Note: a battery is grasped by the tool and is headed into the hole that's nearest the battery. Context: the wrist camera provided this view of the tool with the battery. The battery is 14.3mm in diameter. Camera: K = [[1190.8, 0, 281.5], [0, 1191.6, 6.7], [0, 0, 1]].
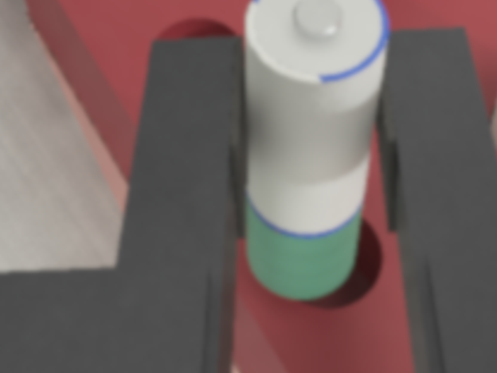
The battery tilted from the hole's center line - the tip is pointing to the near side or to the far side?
near side
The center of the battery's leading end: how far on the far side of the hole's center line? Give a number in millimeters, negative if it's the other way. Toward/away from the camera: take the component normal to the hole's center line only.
-2
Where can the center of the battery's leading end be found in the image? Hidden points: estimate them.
(300, 250)
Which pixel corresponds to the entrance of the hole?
(328, 255)
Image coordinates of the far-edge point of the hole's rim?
(329, 205)
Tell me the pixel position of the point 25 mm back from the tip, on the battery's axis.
(307, 151)
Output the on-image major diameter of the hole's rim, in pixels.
109
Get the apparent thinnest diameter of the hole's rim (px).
103
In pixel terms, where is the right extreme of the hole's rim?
(383, 257)
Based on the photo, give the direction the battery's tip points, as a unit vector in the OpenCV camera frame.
[-0.02, 0.62, 0.79]
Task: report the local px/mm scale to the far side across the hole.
6.9
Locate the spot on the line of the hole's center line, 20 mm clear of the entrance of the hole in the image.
(331, 196)
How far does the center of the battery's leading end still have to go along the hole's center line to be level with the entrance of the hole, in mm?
6 mm
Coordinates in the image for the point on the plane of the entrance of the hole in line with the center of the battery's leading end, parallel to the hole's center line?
(300, 266)
